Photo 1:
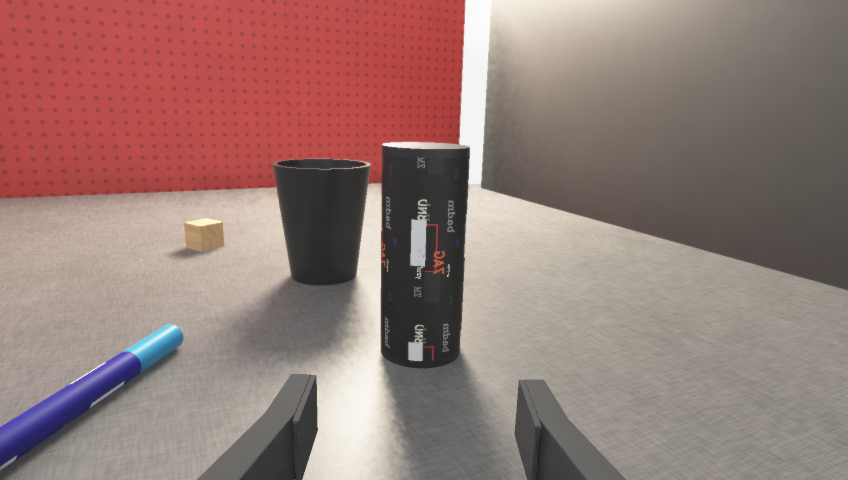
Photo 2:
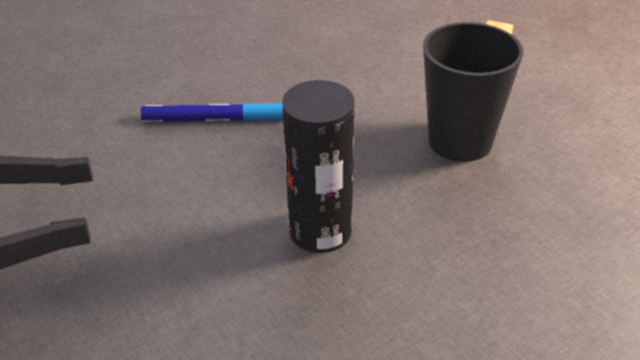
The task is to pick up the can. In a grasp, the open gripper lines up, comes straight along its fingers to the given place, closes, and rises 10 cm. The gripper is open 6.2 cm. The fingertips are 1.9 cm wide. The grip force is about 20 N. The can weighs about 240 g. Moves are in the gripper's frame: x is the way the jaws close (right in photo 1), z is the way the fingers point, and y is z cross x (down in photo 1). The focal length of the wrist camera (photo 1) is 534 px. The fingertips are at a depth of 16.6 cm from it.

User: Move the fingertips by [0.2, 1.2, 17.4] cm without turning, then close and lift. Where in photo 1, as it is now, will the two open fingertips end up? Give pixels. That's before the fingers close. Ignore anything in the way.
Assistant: [372, 271] and [470, 274]

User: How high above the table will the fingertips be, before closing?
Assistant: 5.5 cm

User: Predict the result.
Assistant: It's held firmly, and lifts cleanly.
